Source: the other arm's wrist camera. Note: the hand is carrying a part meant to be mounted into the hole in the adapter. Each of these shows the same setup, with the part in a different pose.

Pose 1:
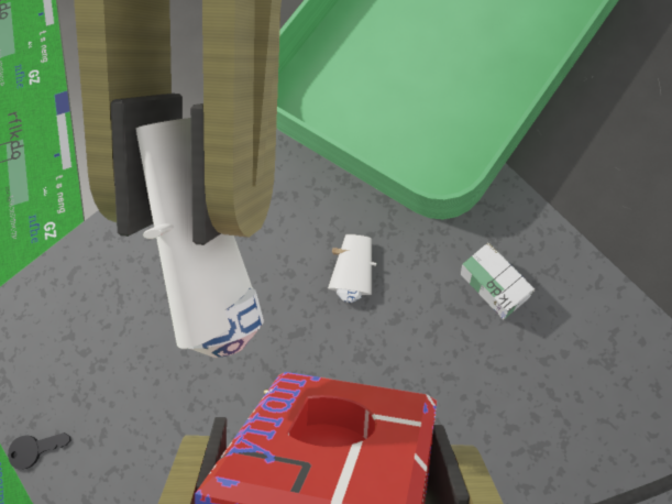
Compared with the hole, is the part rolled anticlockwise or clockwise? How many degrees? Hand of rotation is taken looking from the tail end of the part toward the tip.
0 deg
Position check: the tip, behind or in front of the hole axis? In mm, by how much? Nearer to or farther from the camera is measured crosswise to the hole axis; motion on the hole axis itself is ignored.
4.8 mm behind
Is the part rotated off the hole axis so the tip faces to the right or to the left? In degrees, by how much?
16 deg right
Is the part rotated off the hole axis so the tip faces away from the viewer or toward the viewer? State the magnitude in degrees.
4 deg toward
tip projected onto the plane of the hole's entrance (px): (227, 403)
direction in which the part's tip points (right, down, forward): [0.23, 0.95, 0.19]

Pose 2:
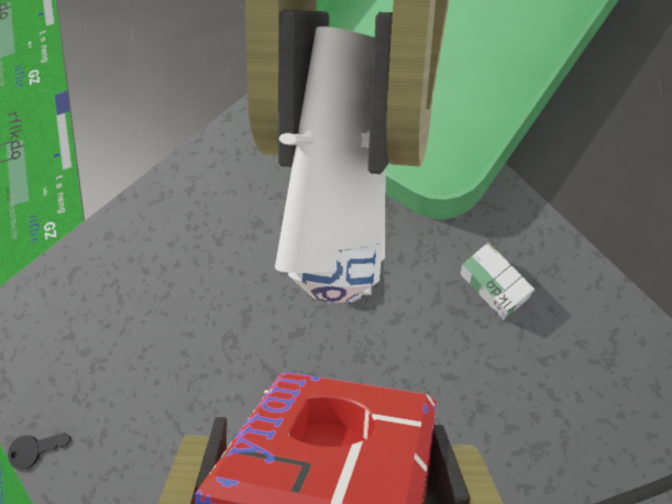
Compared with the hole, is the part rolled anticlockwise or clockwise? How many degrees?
24 deg clockwise
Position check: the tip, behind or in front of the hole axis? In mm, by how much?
3.1 mm in front
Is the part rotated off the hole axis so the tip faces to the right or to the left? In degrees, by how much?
1 deg left
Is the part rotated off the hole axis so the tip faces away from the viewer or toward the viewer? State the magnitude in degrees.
5 deg toward
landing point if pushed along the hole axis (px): (323, 428)
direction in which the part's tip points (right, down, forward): [-0.07, 0.98, 0.17]

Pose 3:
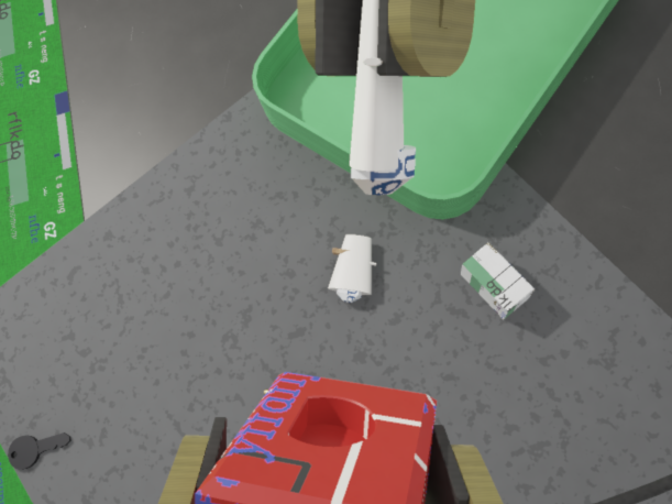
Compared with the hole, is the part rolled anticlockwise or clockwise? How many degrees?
3 deg anticlockwise
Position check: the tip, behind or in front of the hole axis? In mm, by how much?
25.6 mm behind
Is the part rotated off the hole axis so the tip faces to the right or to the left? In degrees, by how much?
2 deg right
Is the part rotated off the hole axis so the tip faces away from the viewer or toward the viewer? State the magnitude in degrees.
1 deg toward
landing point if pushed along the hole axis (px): (364, 358)
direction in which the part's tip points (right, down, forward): [-0.01, 0.97, 0.24]

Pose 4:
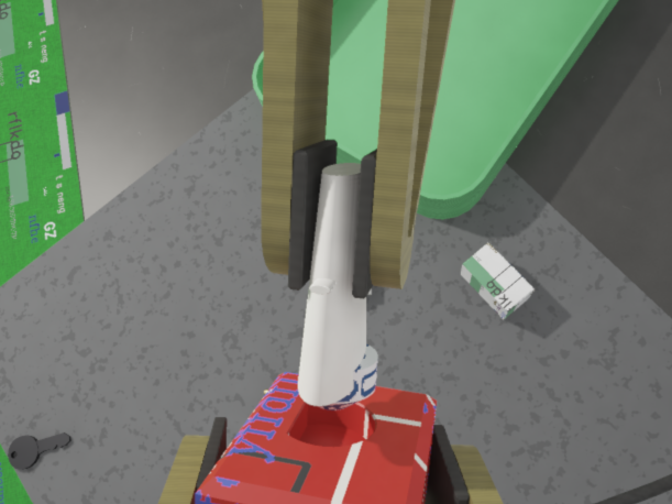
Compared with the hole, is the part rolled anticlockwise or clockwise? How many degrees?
0 deg
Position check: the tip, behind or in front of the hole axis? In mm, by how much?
0.1 mm in front
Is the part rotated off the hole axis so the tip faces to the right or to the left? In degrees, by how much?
0 deg
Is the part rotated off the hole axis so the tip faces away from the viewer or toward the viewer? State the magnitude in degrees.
0 deg
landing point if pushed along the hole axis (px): (330, 419)
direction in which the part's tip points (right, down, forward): [-0.05, 0.97, 0.26]

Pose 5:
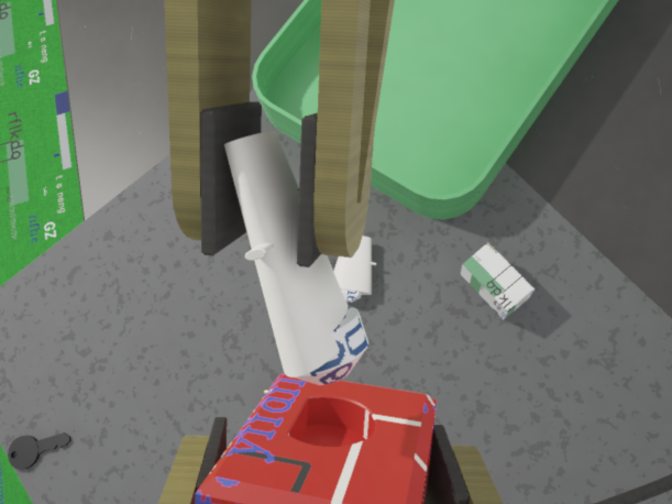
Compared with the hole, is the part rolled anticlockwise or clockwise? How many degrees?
0 deg
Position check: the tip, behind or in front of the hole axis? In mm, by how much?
4.8 mm in front
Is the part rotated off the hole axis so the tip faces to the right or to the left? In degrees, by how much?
21 deg right
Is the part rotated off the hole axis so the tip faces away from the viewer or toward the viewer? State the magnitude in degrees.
5 deg toward
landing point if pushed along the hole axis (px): (328, 434)
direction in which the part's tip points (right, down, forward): [0.31, 0.94, 0.15]

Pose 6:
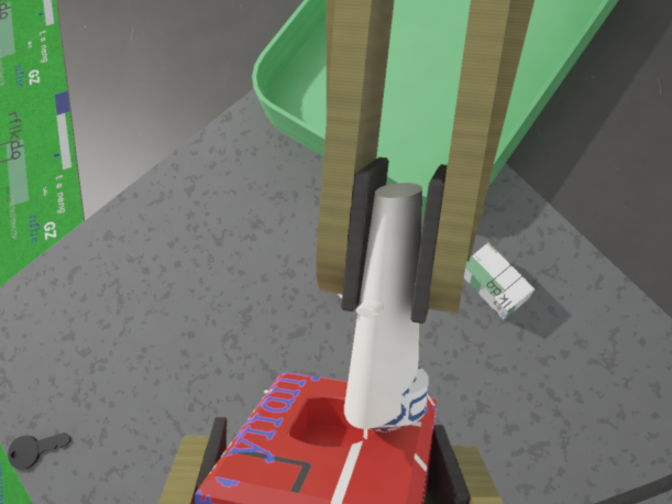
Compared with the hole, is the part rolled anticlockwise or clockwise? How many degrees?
8 deg clockwise
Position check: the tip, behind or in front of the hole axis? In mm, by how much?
1.3 mm in front
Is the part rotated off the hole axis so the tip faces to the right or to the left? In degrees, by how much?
0 deg
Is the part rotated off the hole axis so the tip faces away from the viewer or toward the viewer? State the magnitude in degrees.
0 deg
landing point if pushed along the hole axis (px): (379, 428)
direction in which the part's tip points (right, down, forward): [-0.05, 0.96, 0.26]

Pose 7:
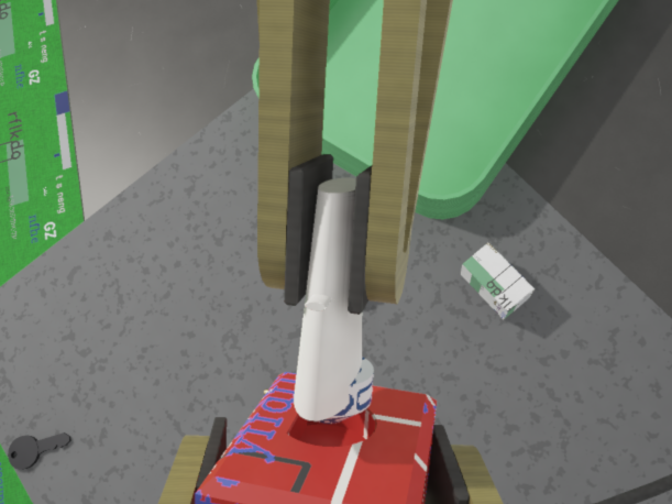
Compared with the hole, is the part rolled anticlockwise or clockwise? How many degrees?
0 deg
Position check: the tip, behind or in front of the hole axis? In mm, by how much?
0.0 mm
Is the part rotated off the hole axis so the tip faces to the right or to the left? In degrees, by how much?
0 deg
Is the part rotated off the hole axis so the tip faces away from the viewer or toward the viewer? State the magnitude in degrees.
0 deg
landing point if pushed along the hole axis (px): (327, 419)
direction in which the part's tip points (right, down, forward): [-0.05, 0.96, 0.26]

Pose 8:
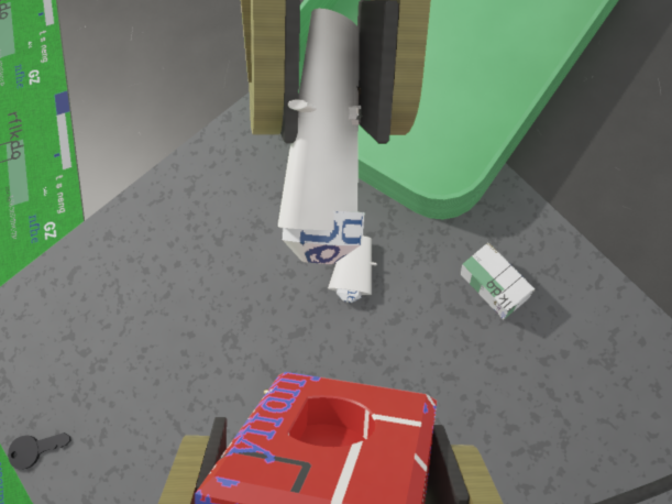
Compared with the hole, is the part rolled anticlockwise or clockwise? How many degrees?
8 deg clockwise
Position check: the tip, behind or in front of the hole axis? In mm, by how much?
5.3 mm behind
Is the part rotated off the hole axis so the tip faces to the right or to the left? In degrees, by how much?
1 deg left
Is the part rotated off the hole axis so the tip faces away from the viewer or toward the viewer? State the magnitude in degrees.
11 deg toward
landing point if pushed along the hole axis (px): (310, 402)
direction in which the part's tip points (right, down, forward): [-0.08, 0.99, 0.07]
